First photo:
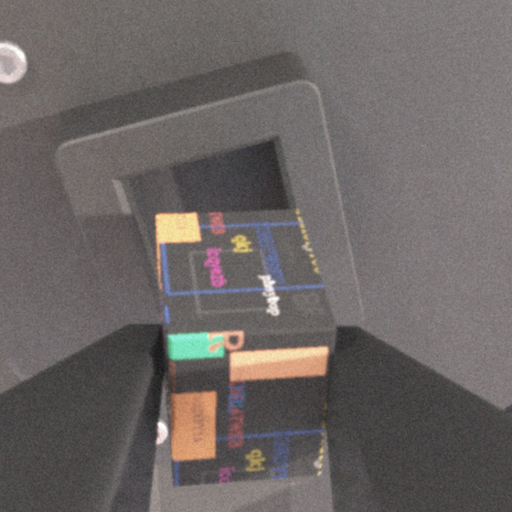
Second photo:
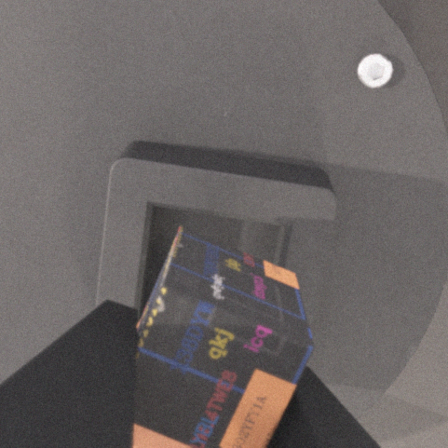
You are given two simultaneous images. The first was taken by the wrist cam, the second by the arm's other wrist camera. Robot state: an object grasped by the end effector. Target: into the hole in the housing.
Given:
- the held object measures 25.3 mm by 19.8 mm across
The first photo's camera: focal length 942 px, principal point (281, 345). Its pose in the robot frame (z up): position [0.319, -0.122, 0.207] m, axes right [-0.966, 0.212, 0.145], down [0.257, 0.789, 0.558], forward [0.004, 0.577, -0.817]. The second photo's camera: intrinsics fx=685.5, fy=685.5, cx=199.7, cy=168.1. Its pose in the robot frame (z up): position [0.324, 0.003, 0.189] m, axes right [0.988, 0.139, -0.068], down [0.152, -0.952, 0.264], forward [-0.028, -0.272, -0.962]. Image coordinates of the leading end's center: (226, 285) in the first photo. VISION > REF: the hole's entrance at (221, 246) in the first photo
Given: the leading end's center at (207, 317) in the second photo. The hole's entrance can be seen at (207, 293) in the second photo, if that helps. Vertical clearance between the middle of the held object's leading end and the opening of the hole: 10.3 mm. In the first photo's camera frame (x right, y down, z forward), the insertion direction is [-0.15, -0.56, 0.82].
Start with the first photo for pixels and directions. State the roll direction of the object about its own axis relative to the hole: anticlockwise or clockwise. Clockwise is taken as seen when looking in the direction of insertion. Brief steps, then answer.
Across its leading end, its midline runs from (161, 288) to (290, 282)
Matched to the hole, that would run from (164, 301) to (289, 269)
So it's rolled about 14° clockwise
Answer: clockwise
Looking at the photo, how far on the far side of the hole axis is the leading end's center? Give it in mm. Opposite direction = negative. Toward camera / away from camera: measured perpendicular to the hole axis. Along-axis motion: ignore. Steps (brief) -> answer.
The first photo: leading end at (226, 285), hole at (221, 246)
The second photo: leading end at (207, 317), hole at (207, 293)
Let g be the gap along the axis, d the offset away from the first photo's camera, and s the offset to the right in the first photo
s ≈ -0.4 mm
In the first photo it looks 5.7 mm out along the axis: 0.48 g + 0.88 d = 5.7
In the second photo it looks 3.8 mm out along the axis: 0.44 g - 0.89 d - 0.09 s = 3.8
Solving: g = 10.3 mm, d = 0.9 mm
Answer: 0.9
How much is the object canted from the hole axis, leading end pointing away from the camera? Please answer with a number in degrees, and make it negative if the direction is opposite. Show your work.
If it were straight, the object would be seen about 31° from end-on
It's seen about 36° from end-on
Its tail end leans 36 - 31 = 5° further from the camera, so its leading end points nearer to the camera
Answer: -5
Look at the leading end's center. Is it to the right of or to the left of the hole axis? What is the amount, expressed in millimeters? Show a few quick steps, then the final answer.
Leading end at (226, 285), hole at (221, 246)
Gap along the axis ≈ 10.3 mm
Pushed straight in, it lands at (220, 252)
Its miss has a component of 2.6 px to the left
Scale that way ≈ 6.45 px/mm
Offset = 2.6 / 6.45 = 0.4 mm
Answer: 0.4 mm left
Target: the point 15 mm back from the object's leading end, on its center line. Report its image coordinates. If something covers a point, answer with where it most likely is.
(238, 349)
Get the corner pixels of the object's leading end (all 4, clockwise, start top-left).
(158, 215), (295, 210), (286, 346), (164, 353)
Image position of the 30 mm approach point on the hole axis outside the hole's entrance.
(243, 356)
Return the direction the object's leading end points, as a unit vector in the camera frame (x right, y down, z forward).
[-0.15, -0.63, 0.77]
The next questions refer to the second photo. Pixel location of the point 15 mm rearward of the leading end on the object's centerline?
(203, 359)
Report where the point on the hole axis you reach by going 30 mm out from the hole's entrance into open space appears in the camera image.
(194, 391)
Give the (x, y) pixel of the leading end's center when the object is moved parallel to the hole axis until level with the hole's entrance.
(210, 289)
